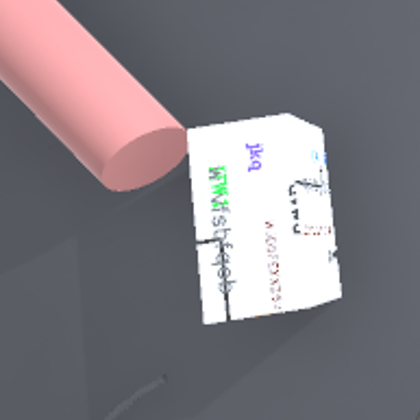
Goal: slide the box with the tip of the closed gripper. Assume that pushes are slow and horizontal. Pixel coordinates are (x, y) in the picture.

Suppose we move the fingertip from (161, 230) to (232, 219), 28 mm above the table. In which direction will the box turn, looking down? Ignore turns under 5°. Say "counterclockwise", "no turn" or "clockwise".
no turn
